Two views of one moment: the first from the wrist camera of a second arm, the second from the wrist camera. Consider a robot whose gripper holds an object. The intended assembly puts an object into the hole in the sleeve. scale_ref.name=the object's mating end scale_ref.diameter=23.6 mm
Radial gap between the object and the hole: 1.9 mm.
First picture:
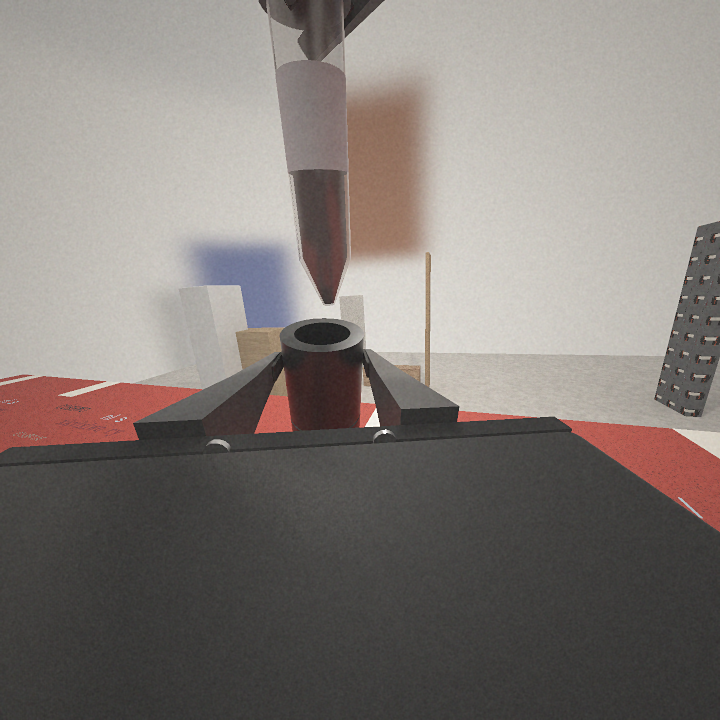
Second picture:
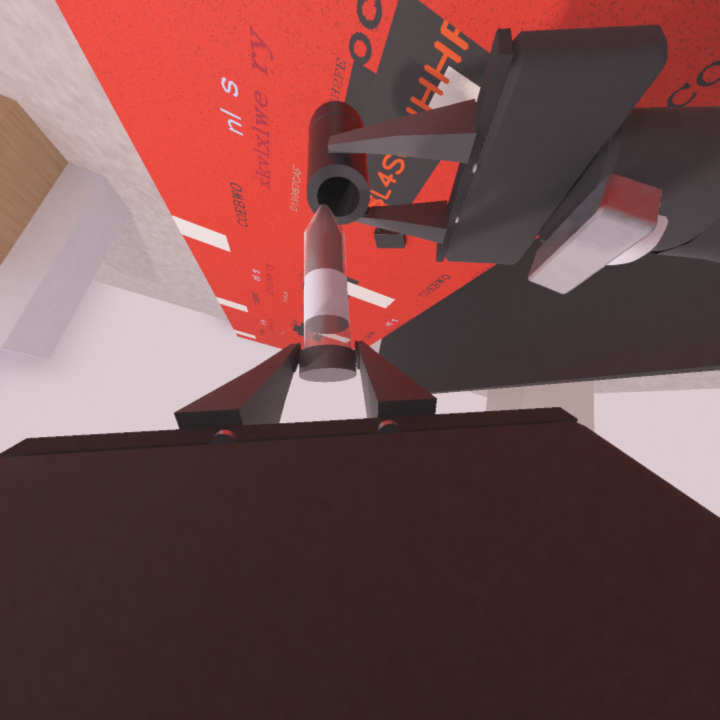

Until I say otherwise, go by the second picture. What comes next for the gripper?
Tilt the object's rear end 3 degrees to the near side, pivoting on its tip. Shift the object 9.1 mm right and 1.7 mm to the far side. Then push it straight in.
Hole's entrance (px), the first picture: (322, 332)
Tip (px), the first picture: (328, 304)
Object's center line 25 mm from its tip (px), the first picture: (324, 249)
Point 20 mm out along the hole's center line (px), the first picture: (320, 292)
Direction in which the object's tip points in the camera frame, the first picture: [0.01, 0.86, 0.51]
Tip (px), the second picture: (324, 208)
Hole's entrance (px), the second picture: (338, 198)
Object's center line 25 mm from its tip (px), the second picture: (325, 241)
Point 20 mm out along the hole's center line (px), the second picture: (339, 221)
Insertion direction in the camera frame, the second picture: [-0.05, -0.94, 0.34]
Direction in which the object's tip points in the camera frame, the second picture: [-0.06, -0.95, 0.30]
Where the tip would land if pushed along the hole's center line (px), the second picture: (324, 194)
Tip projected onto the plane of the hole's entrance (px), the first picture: (329, 326)
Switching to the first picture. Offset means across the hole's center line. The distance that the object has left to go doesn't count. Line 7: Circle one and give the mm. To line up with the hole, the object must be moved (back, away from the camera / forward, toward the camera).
Forward, toward the camera, 8.5 mm
